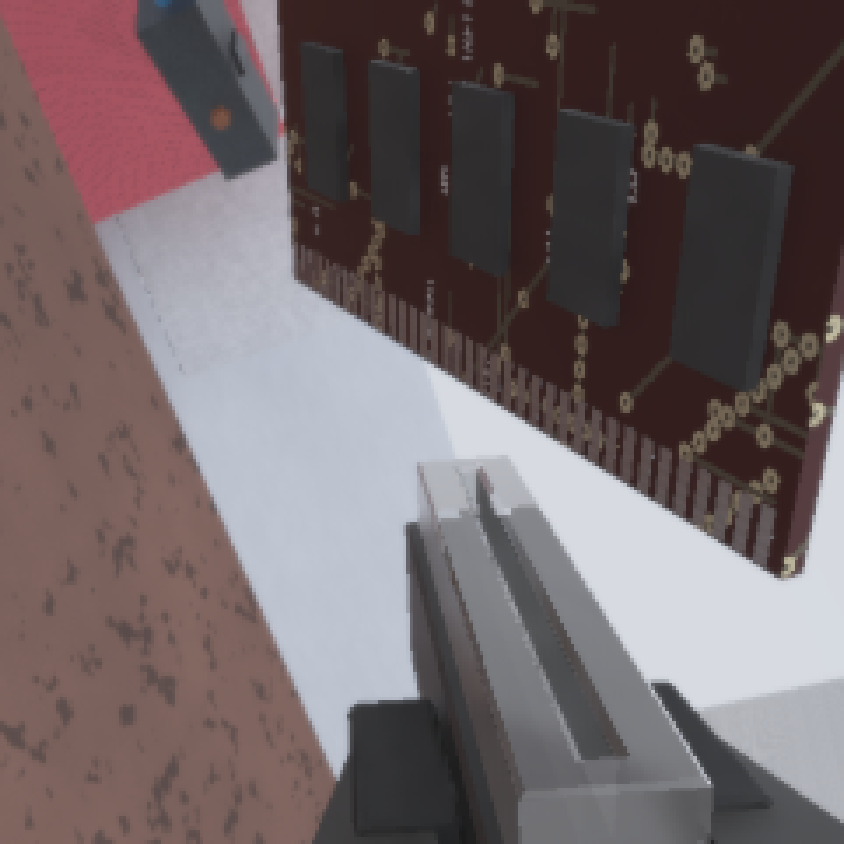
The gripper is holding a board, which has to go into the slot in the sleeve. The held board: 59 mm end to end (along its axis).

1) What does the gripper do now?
Swing the board's tail end 2 deg left and 10 deg farther from the camera, pivoting on its leading end. Twist it 23 deg clockwise, as seen from its tail end. Shift the board 2.5 mm right and 1.3 mm closer to the camera. Then push it straight in.
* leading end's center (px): (480, 389)
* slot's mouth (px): (513, 566)
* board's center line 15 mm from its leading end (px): (485, 183)
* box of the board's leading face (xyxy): [299, 282, 784, 572]
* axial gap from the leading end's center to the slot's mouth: 14.2 mm
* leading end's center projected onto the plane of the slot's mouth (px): (483, 562)
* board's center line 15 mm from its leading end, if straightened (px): (477, 180)
